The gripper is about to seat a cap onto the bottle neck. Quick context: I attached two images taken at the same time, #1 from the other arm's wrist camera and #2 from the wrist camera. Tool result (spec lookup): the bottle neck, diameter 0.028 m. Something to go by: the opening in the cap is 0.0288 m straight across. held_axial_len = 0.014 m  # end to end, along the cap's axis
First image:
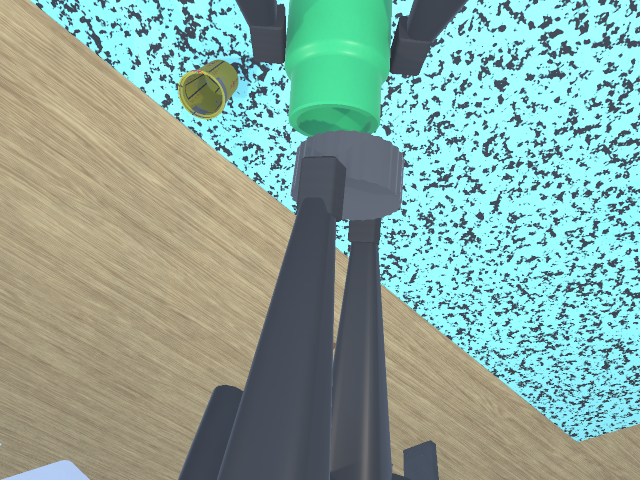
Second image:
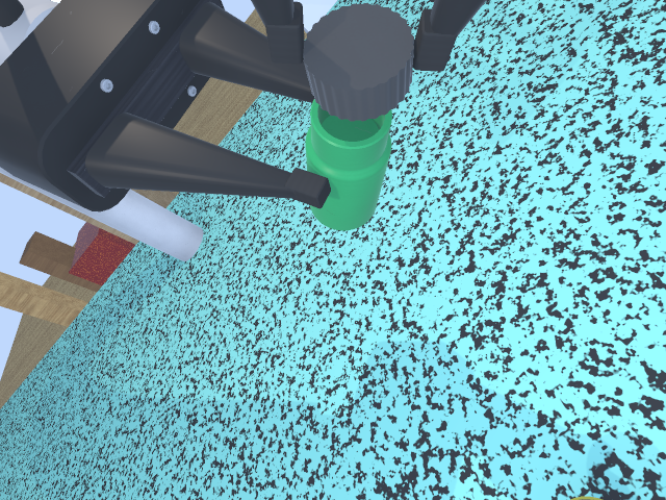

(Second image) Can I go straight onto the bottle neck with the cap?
No. Tilt the cap's rear end 9° right, pivoting on its leading end. Move the cap 1.8 mm left and 5.1 mm to the near side. Then slide it straight on.
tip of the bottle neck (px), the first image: [333, 124]
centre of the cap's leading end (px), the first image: [349, 159]
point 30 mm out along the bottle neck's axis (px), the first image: [328, 221]
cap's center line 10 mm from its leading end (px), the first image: [346, 189]
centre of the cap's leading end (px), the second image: [360, 78]
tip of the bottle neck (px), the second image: [351, 112]
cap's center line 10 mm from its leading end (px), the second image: [358, 54]
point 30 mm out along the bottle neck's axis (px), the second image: [358, 42]
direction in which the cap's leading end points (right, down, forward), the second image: [0.13, 0.34, 0.93]
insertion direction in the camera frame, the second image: [-0.02, 0.34, 0.94]
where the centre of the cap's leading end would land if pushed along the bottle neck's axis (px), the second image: [358, 101]
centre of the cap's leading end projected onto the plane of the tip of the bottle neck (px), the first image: [351, 125]
